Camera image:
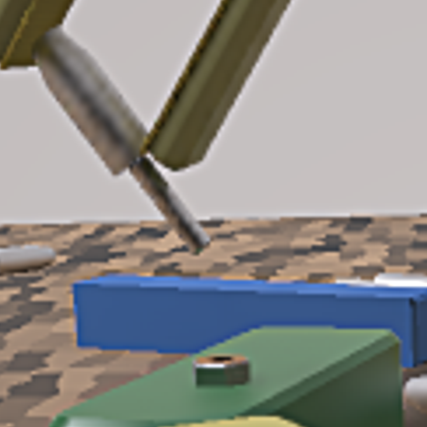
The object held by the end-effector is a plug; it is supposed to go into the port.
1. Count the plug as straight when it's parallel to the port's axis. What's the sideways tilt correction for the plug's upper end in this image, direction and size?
Right, 33°
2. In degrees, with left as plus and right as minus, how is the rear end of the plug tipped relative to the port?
+33°
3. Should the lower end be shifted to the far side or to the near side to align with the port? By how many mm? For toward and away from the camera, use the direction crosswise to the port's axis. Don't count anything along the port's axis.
Unclear from this view: somewhere between 0 mm and 15 mm to the far side. I'd look again from closer, or from another side.
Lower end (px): (203, 250)
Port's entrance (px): (220, 359)
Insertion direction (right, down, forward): [0.02, 0.96, 0.28]
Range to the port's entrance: 31.4 cm
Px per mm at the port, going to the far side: 1.0
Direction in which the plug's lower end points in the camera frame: [0.57, 0.79, 0.22]
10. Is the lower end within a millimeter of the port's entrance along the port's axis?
No
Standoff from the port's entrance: 20 mm
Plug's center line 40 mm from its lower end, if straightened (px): (186, 2)
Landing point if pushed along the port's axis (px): (211, 365)
